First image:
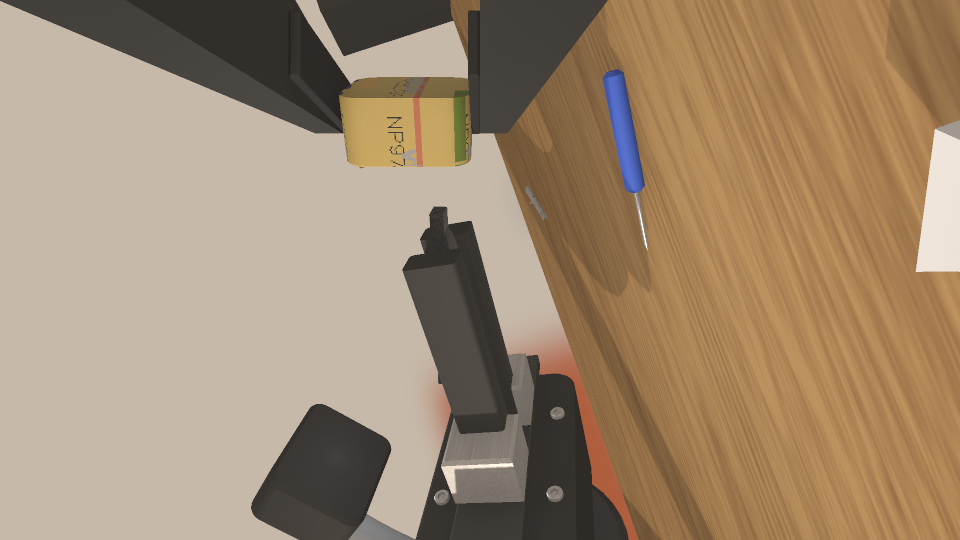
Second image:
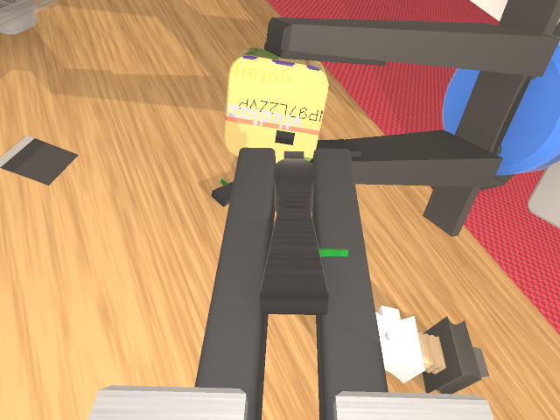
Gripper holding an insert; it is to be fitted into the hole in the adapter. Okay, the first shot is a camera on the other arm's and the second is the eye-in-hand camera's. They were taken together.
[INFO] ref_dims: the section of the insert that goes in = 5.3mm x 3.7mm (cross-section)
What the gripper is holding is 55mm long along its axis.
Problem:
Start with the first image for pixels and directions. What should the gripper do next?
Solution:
Roll the insert 9° clockwise, as seen from its back end. Move the insert 3 mm away from the viewer. Then guide it straight in.

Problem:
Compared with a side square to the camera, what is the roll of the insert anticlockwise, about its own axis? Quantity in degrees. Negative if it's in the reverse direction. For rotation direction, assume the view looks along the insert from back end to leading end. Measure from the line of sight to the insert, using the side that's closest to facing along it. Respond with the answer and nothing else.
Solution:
14
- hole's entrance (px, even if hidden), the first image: [436, 155]
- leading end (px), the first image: [438, 210]
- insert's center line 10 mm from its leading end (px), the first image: [440, 244]
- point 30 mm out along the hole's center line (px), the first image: [440, 258]
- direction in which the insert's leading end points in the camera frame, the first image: [-0.02, -0.88, -0.48]
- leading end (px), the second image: [293, 157]
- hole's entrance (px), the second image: [284, 137]
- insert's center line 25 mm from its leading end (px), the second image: [293, 203]
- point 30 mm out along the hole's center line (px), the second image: [281, 180]
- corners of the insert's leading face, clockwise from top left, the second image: [284, 150], [303, 150], [303, 163], [284, 163]
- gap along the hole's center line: 14 mm
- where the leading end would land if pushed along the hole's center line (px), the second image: [294, 139]
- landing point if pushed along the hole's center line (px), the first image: [436, 158]
